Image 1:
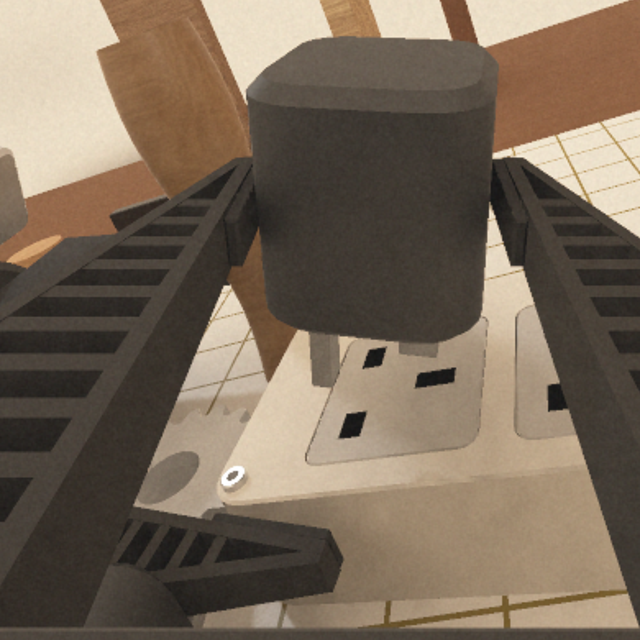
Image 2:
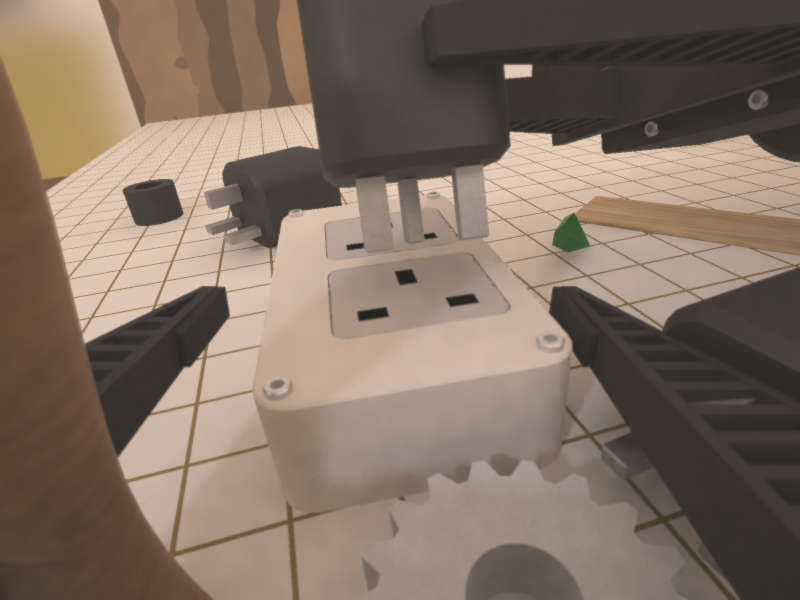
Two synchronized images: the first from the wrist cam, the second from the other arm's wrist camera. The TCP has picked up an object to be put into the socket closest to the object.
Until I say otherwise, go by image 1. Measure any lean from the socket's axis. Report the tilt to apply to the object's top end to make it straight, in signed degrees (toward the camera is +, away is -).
-9°
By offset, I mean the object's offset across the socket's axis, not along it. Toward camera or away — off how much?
3.0 mm toward the camera.
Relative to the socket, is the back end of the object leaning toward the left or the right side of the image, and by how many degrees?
Toward the right side, 18 degrees
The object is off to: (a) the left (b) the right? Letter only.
a
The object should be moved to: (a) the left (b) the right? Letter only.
b
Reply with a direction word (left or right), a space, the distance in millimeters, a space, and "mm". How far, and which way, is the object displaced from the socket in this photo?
left 1.1 mm
